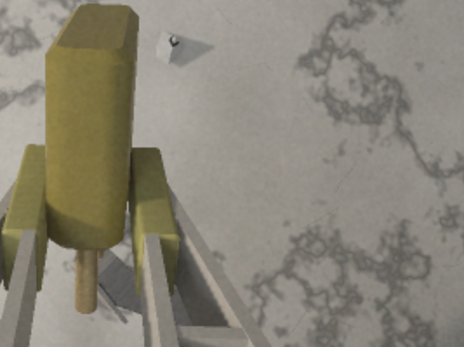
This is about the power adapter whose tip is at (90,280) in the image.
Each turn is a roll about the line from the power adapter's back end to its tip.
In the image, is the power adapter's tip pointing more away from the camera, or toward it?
Away

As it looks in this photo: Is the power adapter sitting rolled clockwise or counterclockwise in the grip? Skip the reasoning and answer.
Clockwise

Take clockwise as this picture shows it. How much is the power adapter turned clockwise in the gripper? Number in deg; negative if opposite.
5

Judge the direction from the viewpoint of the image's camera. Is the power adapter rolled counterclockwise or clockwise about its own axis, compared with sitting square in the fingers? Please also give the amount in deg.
Clockwise, 5°
